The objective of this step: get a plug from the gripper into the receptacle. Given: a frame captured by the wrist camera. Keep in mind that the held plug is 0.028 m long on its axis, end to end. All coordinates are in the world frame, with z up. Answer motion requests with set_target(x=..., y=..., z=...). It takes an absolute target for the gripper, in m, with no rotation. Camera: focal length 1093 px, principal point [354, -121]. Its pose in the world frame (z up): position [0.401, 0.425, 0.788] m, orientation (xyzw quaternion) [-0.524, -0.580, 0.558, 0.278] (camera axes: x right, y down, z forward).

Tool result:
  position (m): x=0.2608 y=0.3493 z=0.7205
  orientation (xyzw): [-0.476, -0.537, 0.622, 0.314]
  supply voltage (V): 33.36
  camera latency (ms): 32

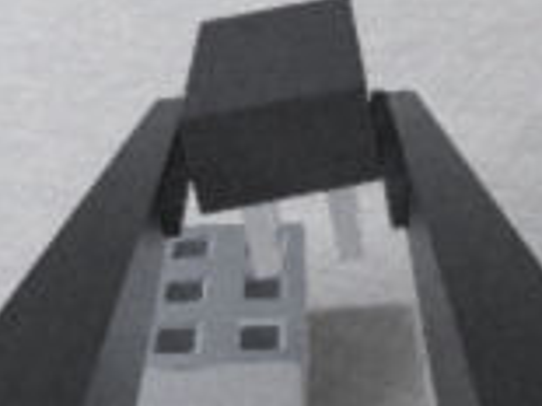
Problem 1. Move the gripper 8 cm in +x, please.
set_target(x=0.3408, y=0.3493, z=0.7205)

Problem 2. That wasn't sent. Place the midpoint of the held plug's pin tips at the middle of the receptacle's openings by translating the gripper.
set_target(x=0.2675, y=0.3351, z=0.7138)

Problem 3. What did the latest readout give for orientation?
[-0.476, -0.537, 0.622, 0.314]
